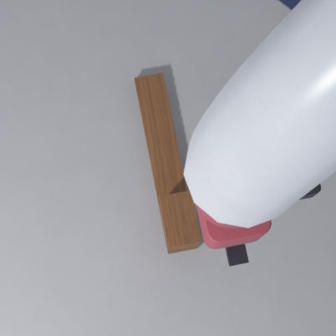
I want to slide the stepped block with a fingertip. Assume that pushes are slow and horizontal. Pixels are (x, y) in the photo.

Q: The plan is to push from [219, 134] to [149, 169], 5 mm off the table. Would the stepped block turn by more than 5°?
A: Yes.
